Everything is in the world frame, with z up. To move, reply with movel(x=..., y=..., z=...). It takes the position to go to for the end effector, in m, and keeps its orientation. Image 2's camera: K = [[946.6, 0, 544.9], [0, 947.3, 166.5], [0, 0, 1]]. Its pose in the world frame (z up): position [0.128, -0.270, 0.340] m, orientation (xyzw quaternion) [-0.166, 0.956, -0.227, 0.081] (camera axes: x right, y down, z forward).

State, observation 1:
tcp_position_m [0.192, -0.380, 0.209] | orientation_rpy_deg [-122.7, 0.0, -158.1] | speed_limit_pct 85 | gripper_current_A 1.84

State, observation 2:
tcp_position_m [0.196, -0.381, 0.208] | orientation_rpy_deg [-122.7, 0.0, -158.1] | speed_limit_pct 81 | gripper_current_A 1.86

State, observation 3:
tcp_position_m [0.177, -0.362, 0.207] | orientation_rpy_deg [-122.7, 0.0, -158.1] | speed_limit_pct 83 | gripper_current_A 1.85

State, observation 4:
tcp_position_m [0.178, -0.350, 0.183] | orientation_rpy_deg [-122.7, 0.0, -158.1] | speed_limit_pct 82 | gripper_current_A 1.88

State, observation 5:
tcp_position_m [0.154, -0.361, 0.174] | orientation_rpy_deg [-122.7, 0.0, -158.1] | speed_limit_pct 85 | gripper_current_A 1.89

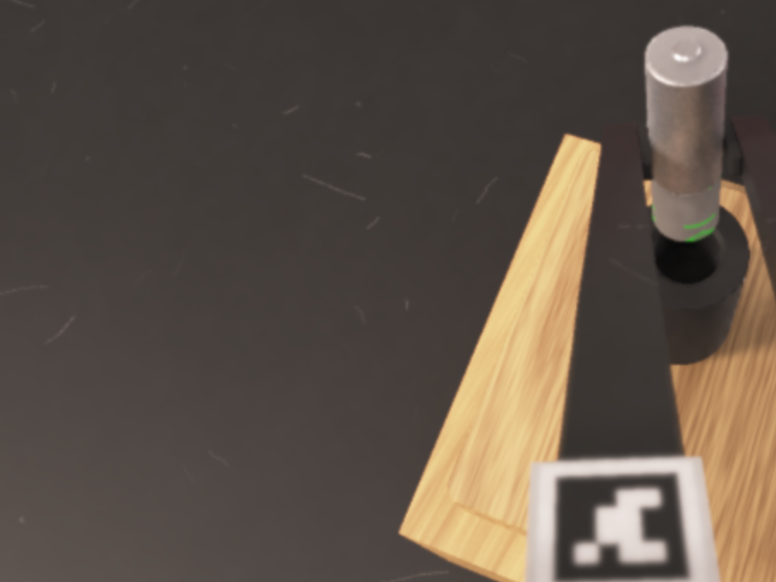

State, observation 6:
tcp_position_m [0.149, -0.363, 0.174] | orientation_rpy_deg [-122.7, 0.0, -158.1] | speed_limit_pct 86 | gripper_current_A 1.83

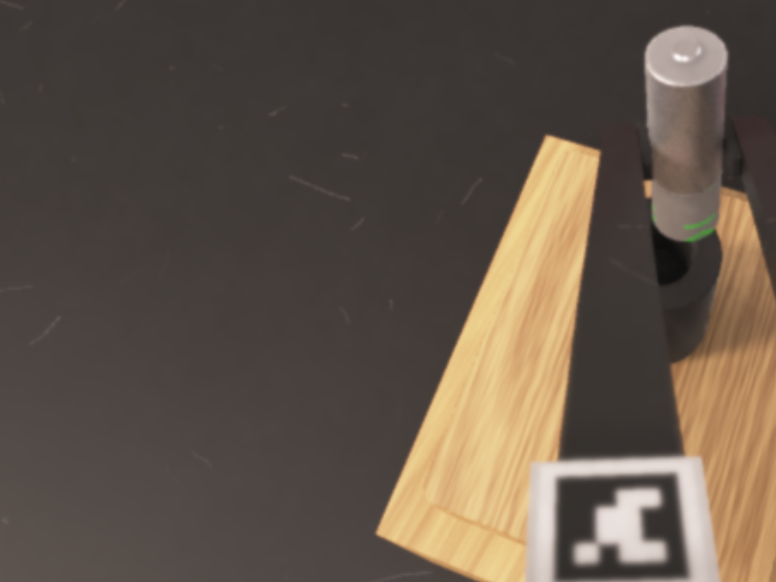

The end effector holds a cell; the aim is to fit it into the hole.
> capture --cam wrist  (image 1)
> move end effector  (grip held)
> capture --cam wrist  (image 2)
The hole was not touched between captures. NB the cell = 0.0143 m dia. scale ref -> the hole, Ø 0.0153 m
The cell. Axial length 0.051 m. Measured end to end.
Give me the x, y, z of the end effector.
[0.149, -0.363, 0.174]
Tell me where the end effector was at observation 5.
[0.154, -0.361, 0.174]
